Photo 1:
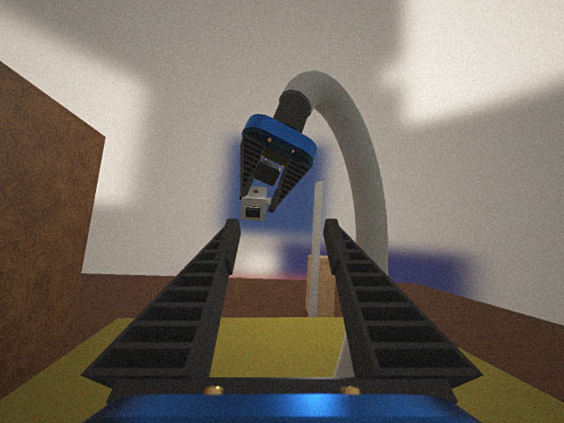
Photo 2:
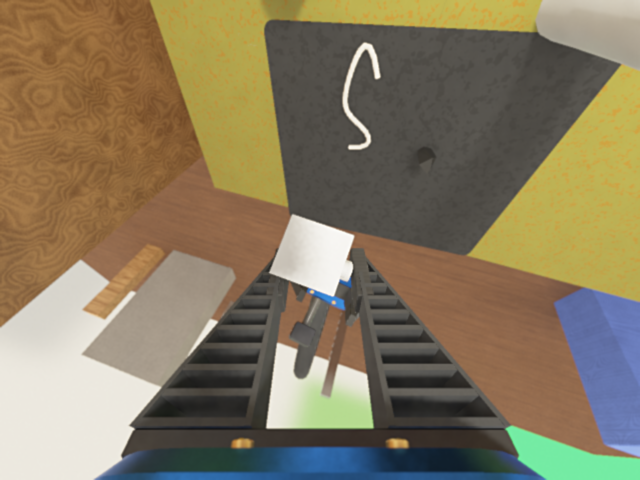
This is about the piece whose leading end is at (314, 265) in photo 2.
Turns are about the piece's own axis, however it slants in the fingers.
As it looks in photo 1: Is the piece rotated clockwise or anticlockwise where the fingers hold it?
anticlockwise
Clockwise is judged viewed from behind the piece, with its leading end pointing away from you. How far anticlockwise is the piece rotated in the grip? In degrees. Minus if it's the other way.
-20
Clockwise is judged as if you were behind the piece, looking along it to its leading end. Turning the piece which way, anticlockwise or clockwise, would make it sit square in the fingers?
anticlockwise
